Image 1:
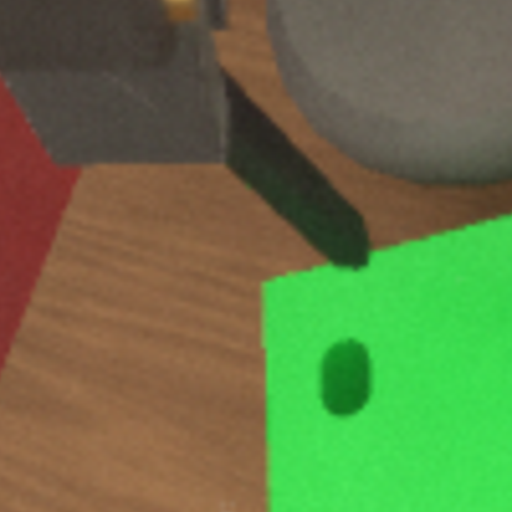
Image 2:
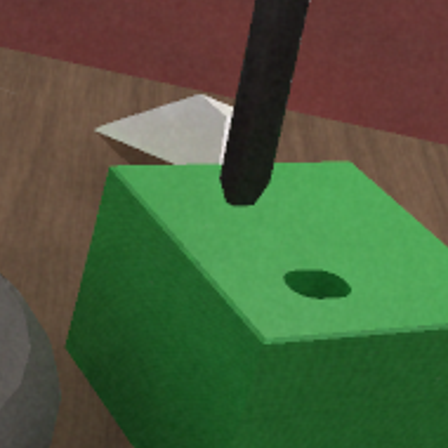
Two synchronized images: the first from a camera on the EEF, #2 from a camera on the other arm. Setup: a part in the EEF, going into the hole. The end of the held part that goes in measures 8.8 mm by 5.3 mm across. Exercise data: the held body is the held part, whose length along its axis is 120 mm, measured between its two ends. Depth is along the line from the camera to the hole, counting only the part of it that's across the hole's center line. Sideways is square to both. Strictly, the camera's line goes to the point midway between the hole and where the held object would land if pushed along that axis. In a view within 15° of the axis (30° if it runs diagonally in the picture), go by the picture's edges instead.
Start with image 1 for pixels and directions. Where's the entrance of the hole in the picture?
x=345, y=378
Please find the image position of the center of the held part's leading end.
x=360, y=252
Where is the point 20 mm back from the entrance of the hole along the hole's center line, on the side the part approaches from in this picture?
x=274, y=337
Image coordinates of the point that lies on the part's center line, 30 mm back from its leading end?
x=248, y=142
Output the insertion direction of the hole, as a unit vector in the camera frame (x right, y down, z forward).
[0.47, 0.17, 0.87]
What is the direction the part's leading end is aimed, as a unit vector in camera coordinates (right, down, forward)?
[0.44, 0.24, 0.87]
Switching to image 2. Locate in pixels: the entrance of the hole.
x=317, y=284
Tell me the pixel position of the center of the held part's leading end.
x=240, y=201
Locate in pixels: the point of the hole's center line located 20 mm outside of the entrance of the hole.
x=351, y=179
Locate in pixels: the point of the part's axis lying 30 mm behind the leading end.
x=275, y=32
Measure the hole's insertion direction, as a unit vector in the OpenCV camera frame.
[-0.21, 0.88, 0.43]
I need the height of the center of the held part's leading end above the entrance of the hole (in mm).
11 mm
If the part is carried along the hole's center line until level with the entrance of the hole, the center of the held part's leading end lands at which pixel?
x=223, y=258
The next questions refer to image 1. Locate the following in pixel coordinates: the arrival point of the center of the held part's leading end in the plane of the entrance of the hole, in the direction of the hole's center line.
x=394, y=280
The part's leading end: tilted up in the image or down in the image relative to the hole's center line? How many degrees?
down, 4°
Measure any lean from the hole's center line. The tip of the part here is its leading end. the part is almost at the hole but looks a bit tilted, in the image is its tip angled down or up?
its tip is angled down.
